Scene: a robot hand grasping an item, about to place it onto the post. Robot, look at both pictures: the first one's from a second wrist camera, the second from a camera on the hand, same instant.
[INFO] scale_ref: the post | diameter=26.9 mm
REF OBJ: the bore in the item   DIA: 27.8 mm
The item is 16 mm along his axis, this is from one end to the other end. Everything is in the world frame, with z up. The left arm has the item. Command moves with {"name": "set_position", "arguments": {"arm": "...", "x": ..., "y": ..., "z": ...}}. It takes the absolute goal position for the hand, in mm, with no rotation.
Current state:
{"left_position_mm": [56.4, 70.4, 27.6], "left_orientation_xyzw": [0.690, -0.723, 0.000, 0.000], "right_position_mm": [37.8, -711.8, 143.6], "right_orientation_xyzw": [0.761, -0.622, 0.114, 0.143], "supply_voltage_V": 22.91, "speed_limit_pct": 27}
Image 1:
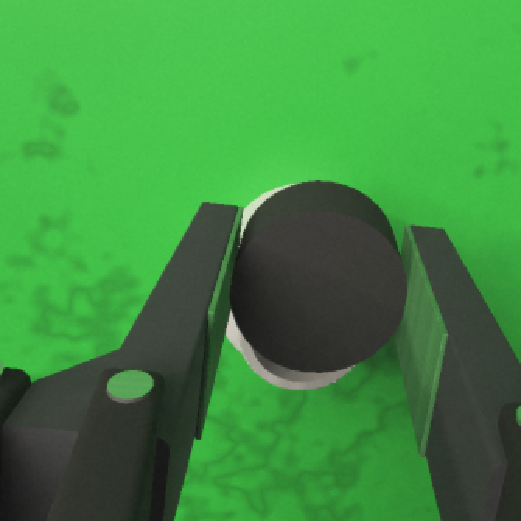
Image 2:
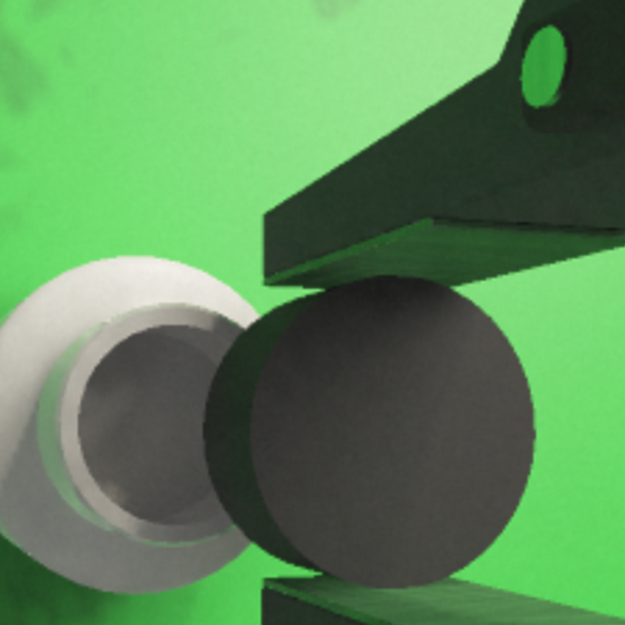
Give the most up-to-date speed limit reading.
27%
